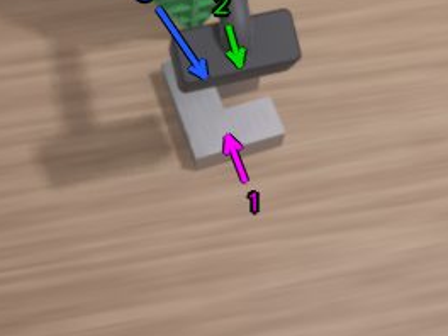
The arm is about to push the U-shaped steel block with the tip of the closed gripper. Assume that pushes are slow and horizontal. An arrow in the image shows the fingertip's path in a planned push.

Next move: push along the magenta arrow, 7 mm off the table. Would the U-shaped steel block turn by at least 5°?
No.

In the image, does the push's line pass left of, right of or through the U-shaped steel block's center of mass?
Through it

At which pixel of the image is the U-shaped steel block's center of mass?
(218, 105)

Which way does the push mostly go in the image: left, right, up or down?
up

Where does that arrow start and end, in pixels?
From (244, 180) to (228, 137)
